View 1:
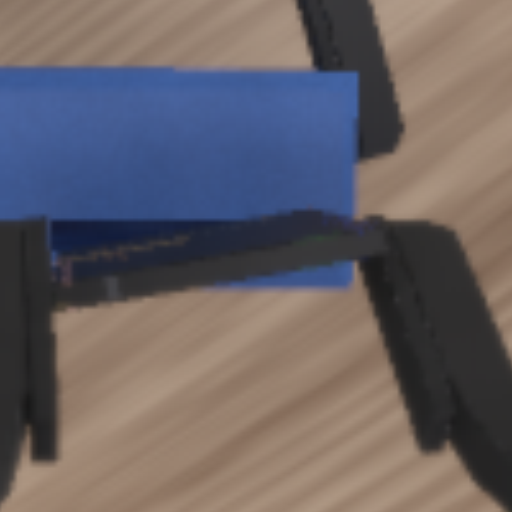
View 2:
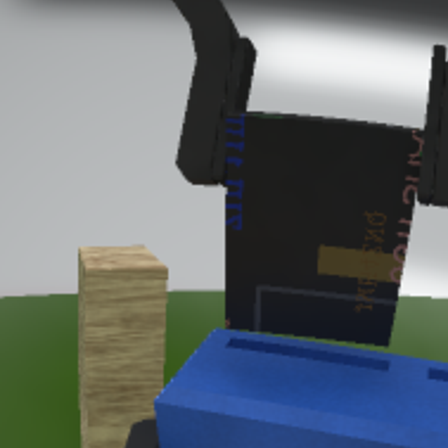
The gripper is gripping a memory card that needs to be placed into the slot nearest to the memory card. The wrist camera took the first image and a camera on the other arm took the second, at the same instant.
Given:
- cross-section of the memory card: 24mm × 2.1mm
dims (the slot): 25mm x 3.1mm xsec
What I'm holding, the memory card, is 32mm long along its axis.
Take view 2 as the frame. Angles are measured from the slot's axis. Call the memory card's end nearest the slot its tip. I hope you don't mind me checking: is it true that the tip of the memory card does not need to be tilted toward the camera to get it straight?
No

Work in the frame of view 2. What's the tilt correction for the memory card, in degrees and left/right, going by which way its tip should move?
3° right

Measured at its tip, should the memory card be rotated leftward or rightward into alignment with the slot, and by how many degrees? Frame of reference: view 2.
Rightward, 3°

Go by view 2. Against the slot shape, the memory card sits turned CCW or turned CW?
CCW

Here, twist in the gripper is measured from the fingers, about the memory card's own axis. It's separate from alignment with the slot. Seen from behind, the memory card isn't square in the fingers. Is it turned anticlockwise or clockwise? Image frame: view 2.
anticlockwise

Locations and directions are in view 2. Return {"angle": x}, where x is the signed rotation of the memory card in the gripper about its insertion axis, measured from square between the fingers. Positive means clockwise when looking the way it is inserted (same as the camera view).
{"angle": -10}

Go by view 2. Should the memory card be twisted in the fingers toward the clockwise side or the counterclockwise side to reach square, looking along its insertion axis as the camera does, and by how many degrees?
the clockwise side, 10 degrees
